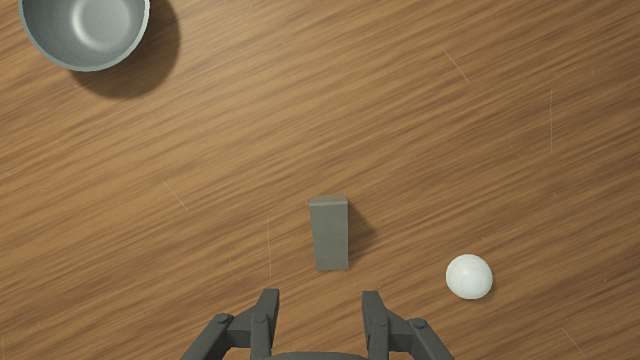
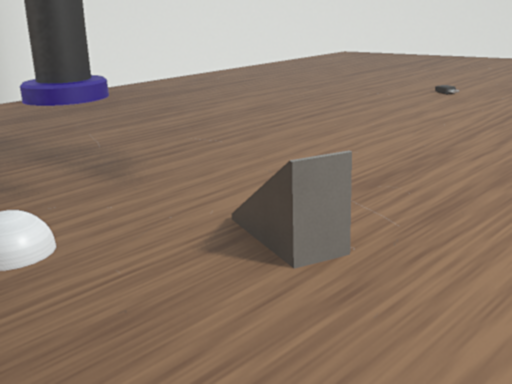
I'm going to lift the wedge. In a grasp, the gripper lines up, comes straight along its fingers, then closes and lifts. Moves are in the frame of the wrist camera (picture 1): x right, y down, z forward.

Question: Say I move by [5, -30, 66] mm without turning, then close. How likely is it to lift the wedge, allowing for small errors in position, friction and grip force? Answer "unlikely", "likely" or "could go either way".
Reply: unlikely

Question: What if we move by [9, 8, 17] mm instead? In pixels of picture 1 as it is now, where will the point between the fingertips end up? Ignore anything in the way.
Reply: [337, 302]

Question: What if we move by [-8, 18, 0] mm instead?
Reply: [303, 335]

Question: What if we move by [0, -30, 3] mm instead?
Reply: [320, 231]

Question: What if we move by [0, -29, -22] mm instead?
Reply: [320, 243]
